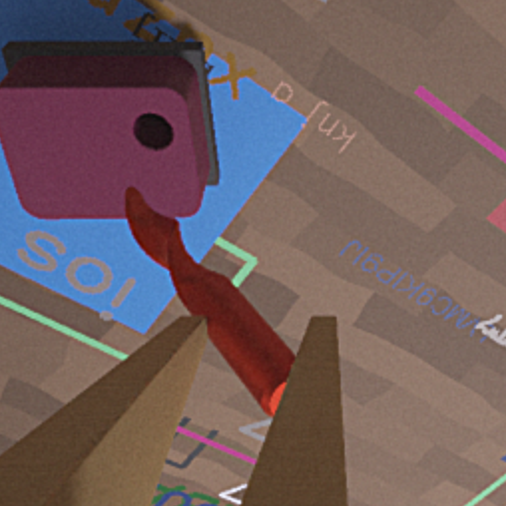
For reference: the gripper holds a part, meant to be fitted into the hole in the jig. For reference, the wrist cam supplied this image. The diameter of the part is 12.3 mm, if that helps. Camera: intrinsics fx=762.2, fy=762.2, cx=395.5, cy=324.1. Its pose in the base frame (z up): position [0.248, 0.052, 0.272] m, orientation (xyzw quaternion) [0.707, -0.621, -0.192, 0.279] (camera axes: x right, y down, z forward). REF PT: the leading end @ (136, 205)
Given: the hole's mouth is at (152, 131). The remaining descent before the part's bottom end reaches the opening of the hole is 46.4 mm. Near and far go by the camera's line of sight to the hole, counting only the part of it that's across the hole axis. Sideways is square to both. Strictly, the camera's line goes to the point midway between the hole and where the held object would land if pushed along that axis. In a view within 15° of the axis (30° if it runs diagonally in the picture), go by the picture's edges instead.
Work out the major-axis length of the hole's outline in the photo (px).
42 px

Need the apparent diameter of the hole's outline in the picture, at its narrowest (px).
34 px

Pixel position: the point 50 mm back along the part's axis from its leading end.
(209, 295)

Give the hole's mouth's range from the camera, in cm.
26.8 cm

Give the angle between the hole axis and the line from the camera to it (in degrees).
28 degrees

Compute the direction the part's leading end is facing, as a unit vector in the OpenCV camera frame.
[-0.56, -0.53, 0.64]

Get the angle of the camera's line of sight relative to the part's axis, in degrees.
31 degrees

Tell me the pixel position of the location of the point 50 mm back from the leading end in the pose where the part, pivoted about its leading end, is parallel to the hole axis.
(94, 317)

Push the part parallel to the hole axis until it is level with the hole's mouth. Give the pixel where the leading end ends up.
(162, 132)

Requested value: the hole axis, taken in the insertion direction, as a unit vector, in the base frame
[0.00, 0.00, -1.00]

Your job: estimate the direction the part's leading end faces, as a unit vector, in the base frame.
[-0.08, 0.49, -0.87]

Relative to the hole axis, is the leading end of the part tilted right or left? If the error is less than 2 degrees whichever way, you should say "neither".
left
